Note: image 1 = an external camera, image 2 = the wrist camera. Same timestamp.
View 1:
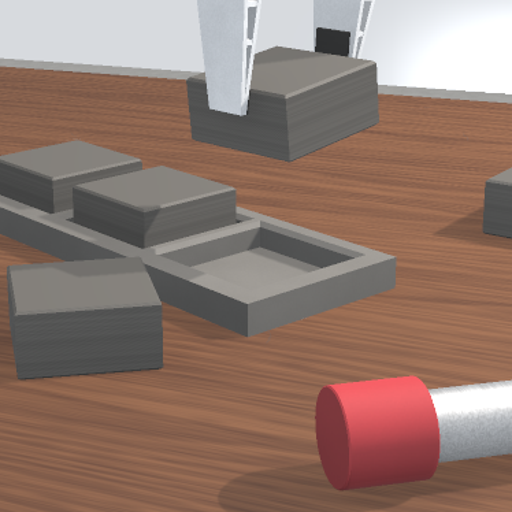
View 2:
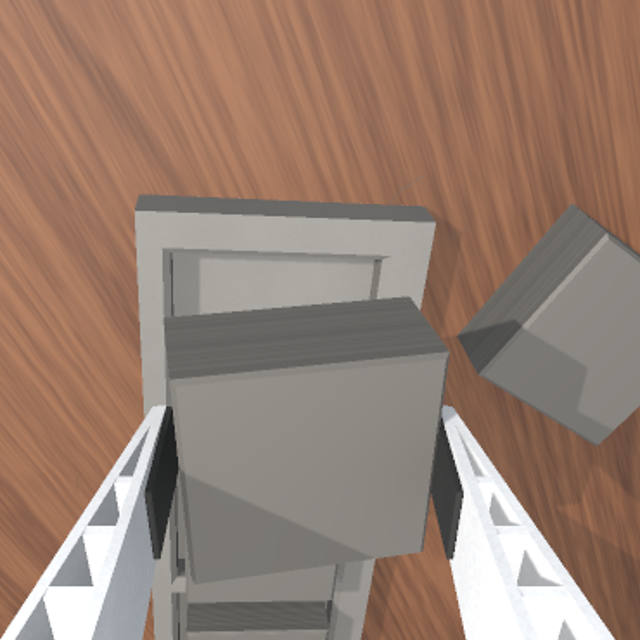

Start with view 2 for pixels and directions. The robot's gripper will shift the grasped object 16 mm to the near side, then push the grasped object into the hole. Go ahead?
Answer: Not yet. That move goes the wrong way. Swing the grasped object's back end 6° left, pivoting on its leading end. Roll it 4° clockwise, as seen from its back end. Shift the grasped object 16 mm to the far side. Then push it straight in.
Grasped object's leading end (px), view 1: (285, 132)
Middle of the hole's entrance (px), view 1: (256, 252)
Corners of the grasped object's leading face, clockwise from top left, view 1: (195, 140), (280, 106), (375, 125), (289, 162)
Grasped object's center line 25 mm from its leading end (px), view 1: (280, 69)
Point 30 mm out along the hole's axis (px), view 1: (256, 180)
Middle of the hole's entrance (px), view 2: (272, 352)
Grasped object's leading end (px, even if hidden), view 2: (289, 407)
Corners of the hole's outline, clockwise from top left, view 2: (169, 255), (383, 262), (358, 433), (173, 431)
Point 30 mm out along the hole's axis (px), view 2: (279, 410)
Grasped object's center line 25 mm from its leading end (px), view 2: (312, 479)
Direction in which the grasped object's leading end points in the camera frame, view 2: [-0.19, -0.54, 0.82]
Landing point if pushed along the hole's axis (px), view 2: (274, 302)
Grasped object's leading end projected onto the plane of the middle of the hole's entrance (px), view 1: (283, 262)
